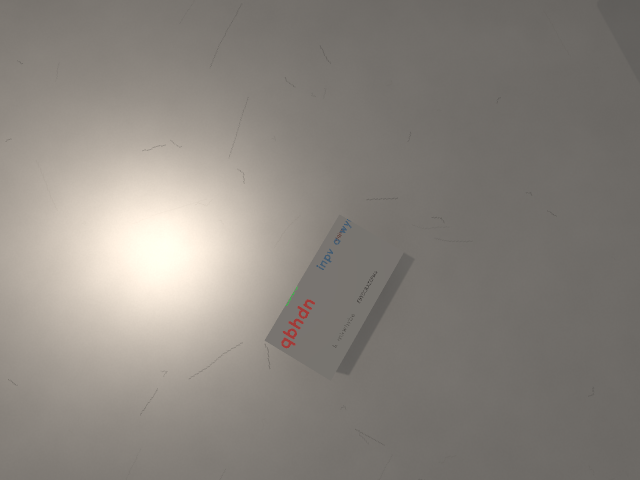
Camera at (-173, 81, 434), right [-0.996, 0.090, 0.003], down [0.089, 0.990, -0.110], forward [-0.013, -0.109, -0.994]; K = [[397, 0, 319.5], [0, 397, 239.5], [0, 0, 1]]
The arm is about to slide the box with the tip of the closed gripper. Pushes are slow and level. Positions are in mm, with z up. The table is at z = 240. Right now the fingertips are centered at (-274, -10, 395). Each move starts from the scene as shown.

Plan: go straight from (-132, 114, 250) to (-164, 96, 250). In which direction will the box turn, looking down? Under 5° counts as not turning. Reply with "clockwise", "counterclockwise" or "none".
none

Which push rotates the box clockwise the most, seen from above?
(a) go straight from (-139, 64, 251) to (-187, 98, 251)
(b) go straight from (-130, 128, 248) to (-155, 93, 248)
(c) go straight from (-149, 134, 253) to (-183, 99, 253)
(b)
